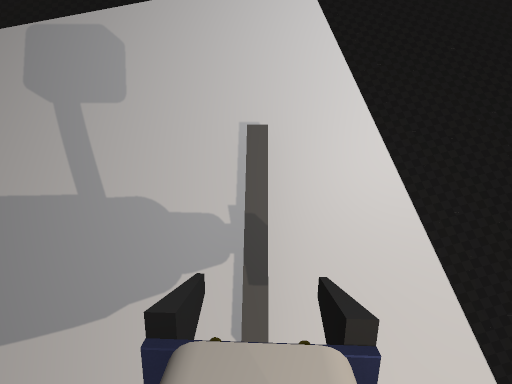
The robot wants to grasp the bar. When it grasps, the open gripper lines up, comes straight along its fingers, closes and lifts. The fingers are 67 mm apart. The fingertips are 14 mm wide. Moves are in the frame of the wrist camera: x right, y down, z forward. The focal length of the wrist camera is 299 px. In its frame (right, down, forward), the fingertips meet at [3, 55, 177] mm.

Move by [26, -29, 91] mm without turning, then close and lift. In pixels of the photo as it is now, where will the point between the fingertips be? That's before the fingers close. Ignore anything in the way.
[288, 220]

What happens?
A finger hits the bar on the way in.
